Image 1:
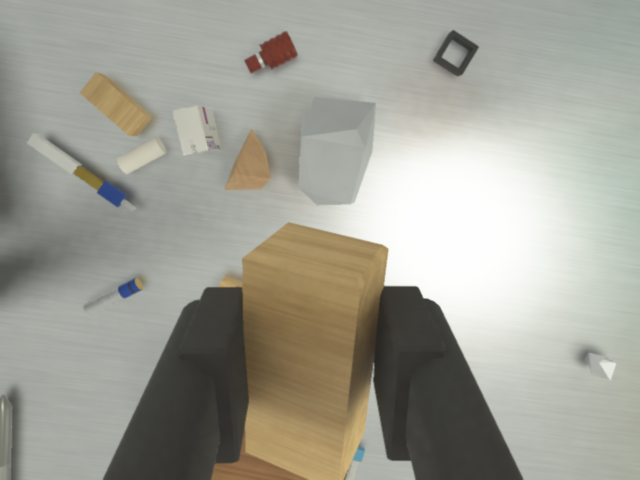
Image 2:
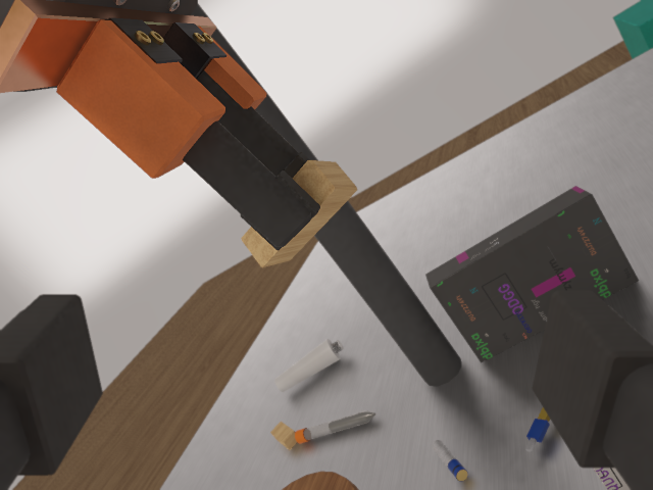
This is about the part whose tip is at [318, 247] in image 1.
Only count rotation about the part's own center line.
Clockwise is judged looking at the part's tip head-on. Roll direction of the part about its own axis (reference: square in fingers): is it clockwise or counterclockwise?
clockwise
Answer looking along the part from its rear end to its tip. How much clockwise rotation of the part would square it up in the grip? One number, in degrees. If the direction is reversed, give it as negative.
24
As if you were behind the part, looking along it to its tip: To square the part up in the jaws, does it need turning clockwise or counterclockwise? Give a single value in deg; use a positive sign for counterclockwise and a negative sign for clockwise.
-24
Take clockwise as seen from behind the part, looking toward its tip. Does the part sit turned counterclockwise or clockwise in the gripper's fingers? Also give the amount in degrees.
counterclockwise, 24 deg
